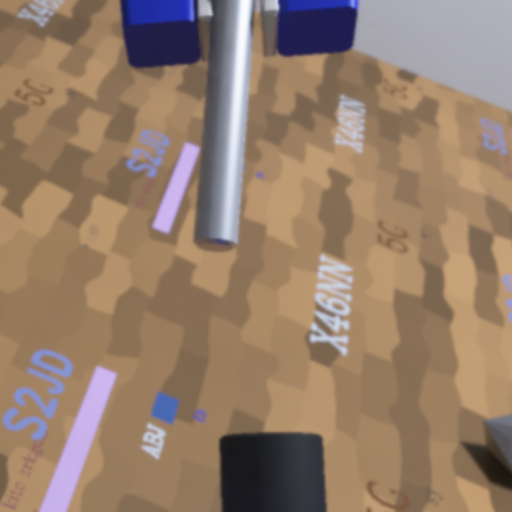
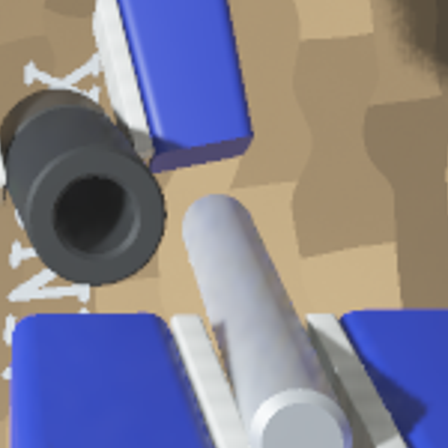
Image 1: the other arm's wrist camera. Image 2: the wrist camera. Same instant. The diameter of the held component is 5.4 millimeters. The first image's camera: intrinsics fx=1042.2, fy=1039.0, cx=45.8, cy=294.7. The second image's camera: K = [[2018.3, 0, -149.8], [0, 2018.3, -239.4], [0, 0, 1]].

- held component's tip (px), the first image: (214, 247)
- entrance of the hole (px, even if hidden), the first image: (270, 435)
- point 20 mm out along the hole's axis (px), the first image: (263, 277)
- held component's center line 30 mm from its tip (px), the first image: (232, 22)
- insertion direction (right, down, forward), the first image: [0.00, 0.98, -0.20]
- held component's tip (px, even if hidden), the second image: (217, 227)
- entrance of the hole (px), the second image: (96, 216)
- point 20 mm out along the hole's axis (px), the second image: (134, 280)
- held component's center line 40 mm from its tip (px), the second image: (285, 401)
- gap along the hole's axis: 22.9 mm
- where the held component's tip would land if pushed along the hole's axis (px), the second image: (163, 161)
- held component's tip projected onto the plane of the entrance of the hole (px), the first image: (220, 433)

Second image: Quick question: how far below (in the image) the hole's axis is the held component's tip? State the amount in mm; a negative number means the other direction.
-4.8

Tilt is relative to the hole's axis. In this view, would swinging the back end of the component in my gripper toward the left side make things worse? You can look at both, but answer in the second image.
Yes

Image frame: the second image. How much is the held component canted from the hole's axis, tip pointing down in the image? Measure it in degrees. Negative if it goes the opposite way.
0

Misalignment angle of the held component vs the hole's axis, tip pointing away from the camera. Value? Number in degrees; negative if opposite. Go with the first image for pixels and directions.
0
